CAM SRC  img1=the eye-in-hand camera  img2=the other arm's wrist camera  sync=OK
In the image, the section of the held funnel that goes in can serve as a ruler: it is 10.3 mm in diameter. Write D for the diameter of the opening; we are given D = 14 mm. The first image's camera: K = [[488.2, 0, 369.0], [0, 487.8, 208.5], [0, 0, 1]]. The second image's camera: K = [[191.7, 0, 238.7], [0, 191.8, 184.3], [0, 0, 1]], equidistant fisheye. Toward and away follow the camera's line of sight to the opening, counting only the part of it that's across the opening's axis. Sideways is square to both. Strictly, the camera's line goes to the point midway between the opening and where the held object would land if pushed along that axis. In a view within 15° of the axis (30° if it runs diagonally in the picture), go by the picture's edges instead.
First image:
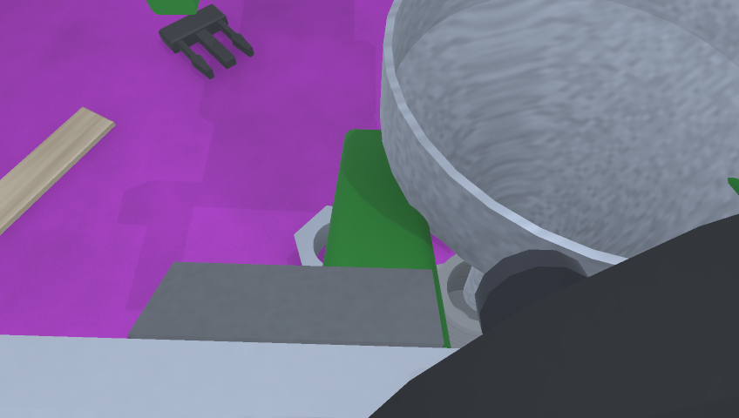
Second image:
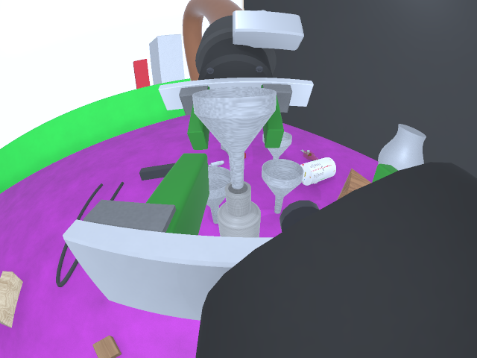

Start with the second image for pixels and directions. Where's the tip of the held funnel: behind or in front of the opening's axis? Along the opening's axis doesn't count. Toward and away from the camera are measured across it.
Behind
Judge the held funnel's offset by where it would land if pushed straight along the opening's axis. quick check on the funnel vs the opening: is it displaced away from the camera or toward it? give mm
away from the camera, 1 mm
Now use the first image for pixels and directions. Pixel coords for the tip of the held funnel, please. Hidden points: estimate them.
(482, 294)
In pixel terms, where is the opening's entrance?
(479, 289)
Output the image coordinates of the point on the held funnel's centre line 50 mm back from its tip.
(571, 146)
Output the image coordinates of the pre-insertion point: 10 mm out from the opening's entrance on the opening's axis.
(490, 270)
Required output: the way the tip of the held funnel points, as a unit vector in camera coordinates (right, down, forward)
[-0.01, 0.51, 0.86]
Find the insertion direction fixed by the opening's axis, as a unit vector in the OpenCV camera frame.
[-0.01, 0.51, 0.86]
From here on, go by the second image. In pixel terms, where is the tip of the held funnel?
(237, 185)
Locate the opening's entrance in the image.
(238, 187)
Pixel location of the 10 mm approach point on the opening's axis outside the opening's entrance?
(237, 175)
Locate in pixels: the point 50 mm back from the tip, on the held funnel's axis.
(235, 115)
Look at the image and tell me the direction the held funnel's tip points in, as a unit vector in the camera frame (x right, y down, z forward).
[0.03, 0.82, 0.58]
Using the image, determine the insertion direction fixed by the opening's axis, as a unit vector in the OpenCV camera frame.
[0.03, 0.82, 0.58]
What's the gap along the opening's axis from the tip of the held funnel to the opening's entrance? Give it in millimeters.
1 mm
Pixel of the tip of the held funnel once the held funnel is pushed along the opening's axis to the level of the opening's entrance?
(237, 186)
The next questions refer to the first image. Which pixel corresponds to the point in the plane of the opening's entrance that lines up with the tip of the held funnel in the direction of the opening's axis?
(482, 295)
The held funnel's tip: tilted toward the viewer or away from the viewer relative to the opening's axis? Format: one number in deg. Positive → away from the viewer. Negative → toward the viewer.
0
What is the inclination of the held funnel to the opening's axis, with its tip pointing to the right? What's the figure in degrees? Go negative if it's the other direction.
0
